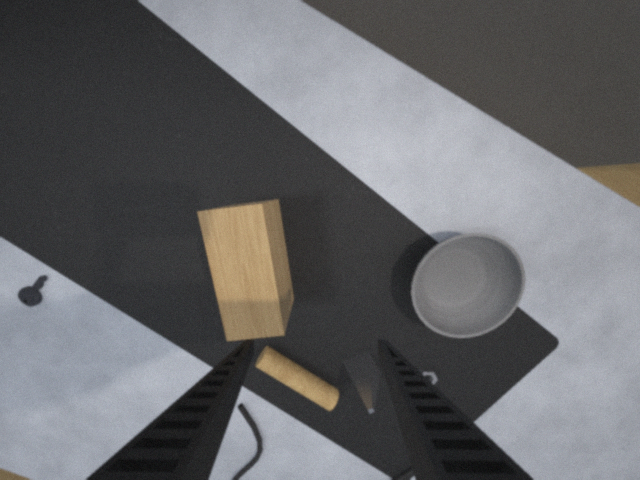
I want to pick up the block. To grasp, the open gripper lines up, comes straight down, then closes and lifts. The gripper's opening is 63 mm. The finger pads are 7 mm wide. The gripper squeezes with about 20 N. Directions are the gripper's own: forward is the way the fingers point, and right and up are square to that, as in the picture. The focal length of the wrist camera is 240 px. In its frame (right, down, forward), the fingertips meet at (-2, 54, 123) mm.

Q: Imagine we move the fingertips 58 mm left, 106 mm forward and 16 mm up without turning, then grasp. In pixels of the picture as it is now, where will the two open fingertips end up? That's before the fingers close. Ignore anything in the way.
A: (222, 257) and (290, 256)

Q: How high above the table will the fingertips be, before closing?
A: 26 mm

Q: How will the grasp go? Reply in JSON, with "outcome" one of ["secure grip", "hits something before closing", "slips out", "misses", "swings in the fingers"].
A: {"outcome": "secure grip"}

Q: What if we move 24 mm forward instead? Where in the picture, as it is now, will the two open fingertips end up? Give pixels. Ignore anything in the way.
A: (265, 319) and (368, 319)

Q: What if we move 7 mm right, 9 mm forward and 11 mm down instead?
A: (273, 351) and (386, 352)
